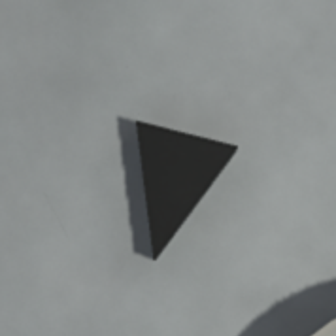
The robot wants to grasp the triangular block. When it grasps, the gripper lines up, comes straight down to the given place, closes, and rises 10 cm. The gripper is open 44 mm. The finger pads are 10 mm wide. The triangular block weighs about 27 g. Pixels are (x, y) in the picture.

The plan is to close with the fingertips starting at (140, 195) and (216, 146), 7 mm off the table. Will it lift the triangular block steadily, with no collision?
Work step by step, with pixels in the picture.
Way in: a finger hits the triangular block at (223, 152).
Answer: No.
